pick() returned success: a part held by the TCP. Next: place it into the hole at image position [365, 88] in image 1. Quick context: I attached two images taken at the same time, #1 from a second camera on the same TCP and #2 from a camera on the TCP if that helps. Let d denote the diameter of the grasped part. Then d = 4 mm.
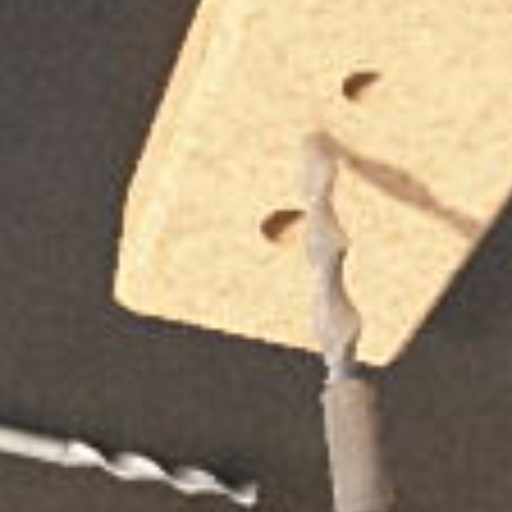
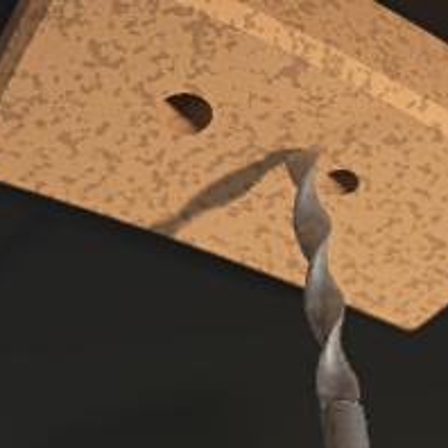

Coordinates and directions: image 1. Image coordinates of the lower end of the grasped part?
[314, 144]
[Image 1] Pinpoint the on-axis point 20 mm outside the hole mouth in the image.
[371, 249]
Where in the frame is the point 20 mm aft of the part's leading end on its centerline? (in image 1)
[334, 288]
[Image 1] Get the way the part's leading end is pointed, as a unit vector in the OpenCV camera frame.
[-0.13, -0.75, 0.65]
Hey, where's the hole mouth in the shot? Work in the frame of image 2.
[340, 182]
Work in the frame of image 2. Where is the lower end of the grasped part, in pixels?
[301, 156]
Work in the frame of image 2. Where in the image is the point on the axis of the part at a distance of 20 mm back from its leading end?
[325, 304]
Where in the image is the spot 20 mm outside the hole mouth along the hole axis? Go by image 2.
[348, 315]
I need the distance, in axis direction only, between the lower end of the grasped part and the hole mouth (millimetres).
2
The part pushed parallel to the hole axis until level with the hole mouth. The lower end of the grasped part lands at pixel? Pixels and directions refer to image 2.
[301, 146]
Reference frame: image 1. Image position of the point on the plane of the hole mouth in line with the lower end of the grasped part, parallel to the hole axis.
[314, 133]
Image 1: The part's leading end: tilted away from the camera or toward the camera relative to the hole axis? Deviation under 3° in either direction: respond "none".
Away
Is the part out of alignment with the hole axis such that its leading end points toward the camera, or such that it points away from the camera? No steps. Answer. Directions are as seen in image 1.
Away
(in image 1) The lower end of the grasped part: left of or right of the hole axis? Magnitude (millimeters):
5 mm left
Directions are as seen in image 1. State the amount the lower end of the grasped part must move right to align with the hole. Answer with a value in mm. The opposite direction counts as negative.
+5
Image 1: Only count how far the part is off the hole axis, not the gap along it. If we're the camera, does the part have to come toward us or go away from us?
toward us
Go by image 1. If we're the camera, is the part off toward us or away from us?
away from us
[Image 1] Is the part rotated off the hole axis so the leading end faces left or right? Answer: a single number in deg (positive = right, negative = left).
-5
